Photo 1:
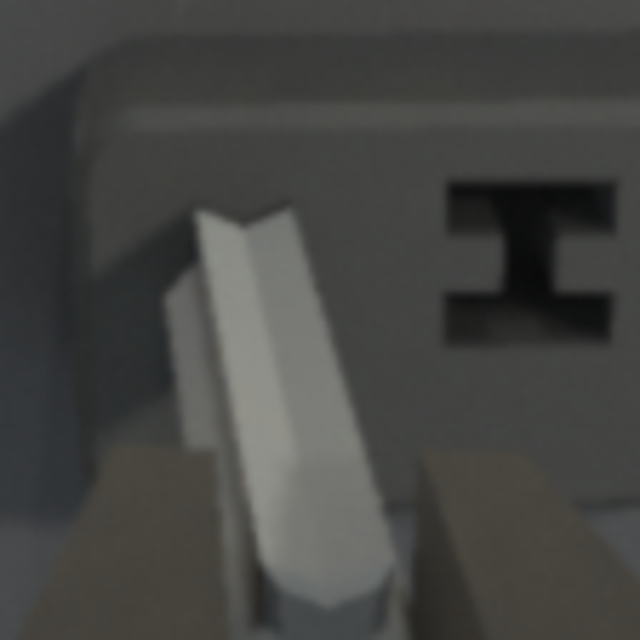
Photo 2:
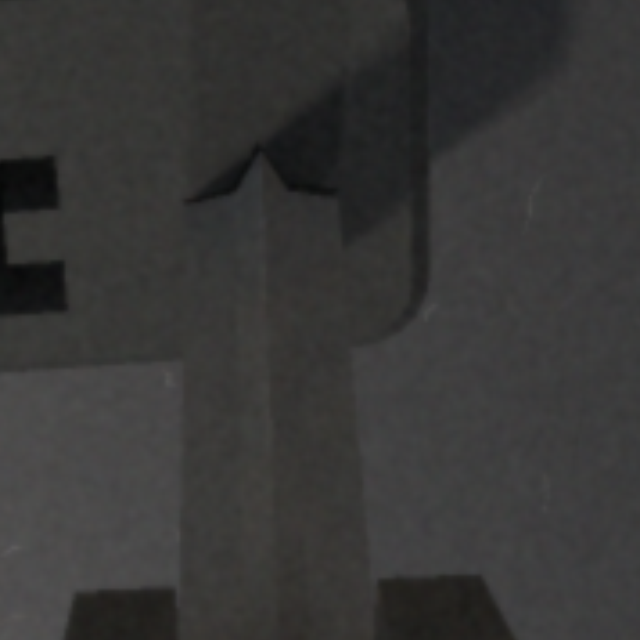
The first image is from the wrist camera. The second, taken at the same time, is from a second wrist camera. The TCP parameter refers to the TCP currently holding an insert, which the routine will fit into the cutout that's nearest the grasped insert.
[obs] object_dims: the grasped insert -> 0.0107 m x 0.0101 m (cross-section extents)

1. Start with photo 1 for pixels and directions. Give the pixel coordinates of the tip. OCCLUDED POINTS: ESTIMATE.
(241, 269)

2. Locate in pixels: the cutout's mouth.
(241, 267)

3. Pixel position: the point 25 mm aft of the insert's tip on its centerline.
(263, 370)

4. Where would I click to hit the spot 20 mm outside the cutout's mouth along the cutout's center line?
(248, 351)

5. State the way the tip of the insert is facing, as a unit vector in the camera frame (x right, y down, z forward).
[-0.05, -0.38, 0.92]

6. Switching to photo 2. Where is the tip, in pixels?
(261, 220)

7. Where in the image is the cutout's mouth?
(260, 219)

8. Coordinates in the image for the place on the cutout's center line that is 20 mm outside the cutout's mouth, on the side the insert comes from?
(276, 340)

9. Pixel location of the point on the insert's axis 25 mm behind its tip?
(267, 381)

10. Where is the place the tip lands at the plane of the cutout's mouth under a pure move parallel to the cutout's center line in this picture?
(261, 219)

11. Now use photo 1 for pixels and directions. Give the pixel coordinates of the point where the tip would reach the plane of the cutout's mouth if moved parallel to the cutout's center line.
(241, 268)

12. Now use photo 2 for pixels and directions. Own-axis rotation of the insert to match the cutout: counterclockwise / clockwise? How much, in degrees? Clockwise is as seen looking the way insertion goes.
1° counterclockwise

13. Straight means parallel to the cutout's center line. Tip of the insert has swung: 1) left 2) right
2

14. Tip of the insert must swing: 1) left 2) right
1

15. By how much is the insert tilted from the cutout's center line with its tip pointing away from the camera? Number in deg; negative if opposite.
-1
